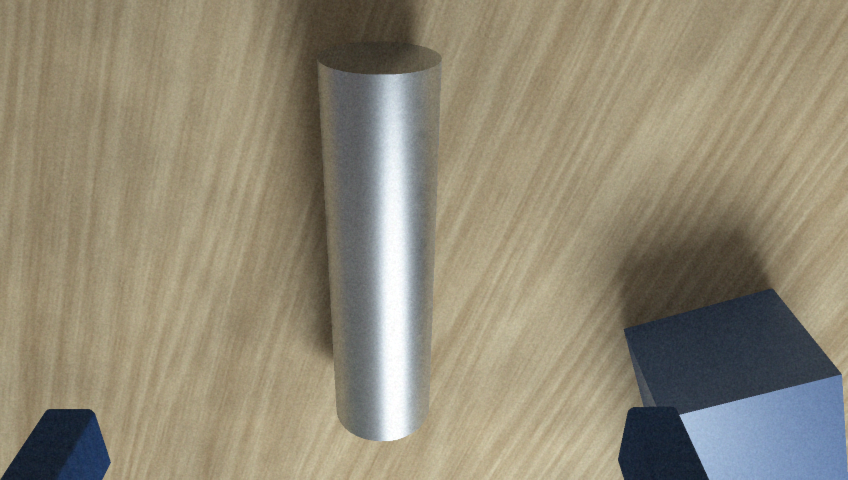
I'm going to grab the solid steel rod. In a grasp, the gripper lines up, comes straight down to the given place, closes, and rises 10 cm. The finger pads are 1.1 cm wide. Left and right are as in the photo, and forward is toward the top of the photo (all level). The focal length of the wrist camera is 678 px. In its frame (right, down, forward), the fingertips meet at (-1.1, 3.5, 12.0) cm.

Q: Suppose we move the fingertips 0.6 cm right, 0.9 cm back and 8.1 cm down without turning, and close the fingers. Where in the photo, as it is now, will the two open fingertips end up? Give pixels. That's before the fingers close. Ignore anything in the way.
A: (245, 248) and (565, 247)

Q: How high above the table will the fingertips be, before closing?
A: 1.6 cm

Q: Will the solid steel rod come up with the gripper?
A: Yes.

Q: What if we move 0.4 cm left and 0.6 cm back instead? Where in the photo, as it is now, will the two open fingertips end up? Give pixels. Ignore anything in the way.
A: (88, 461) and (593, 458)

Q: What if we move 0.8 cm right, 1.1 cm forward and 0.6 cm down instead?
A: (151, 362) and (669, 360)

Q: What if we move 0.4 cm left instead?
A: (79, 436) and (597, 434)

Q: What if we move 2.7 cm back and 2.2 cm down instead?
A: (173, 451) and (581, 450)

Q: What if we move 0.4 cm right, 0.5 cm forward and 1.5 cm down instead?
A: (151, 360) and (626, 359)

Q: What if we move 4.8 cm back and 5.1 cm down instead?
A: (218, 423) and (549, 422)
